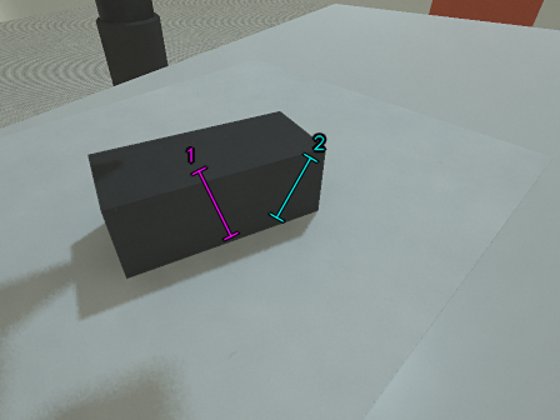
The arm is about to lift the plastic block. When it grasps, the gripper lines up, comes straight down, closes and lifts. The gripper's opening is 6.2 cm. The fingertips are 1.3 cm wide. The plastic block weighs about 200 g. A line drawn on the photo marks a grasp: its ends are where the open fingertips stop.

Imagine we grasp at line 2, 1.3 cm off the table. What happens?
It slips out as the fingers close.
